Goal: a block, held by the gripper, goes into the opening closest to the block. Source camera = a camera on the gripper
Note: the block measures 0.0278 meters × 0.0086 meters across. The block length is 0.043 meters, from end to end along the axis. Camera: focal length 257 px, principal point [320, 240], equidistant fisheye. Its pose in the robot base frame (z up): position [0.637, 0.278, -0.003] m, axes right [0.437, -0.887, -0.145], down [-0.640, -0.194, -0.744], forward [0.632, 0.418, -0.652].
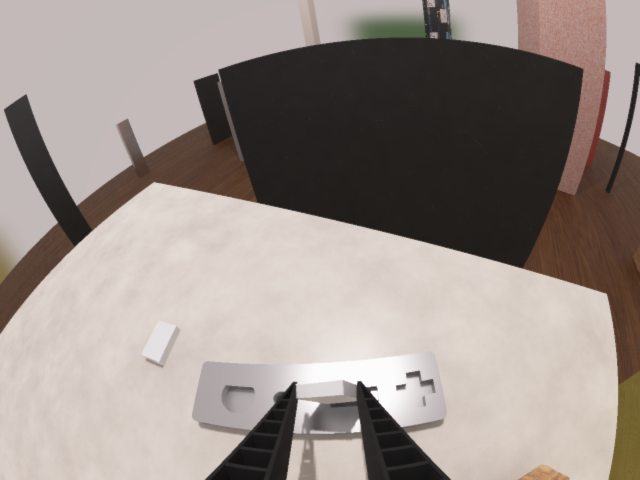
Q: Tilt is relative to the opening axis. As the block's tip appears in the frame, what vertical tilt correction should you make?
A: Tip tilted down

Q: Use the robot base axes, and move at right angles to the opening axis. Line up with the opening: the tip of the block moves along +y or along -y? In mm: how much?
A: -y, 5.1 mm

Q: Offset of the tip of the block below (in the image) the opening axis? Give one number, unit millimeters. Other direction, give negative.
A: 0.1

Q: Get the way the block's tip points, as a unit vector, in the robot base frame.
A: [0.24, -0.20, -0.95]

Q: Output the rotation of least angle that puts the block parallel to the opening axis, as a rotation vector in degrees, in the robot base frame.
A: [12, 14, 0]

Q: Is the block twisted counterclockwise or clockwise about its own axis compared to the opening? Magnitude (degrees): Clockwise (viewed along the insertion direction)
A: 0.0°

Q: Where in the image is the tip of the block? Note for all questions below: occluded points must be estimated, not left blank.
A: [345, 396]

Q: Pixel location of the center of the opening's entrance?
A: [354, 396]

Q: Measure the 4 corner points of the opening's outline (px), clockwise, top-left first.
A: [330, 389], [377, 385], [379, 403], [330, 407]

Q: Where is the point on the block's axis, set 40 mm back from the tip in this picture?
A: [320, 390]

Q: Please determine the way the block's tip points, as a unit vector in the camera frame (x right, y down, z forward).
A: [0.42, 0.59, 0.69]

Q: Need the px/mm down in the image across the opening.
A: 1.3

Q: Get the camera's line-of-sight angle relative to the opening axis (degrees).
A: 13.5°

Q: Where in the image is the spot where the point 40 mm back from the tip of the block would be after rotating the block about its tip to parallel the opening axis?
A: [341, 379]

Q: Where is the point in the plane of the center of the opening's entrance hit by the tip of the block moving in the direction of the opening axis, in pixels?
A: [346, 397]
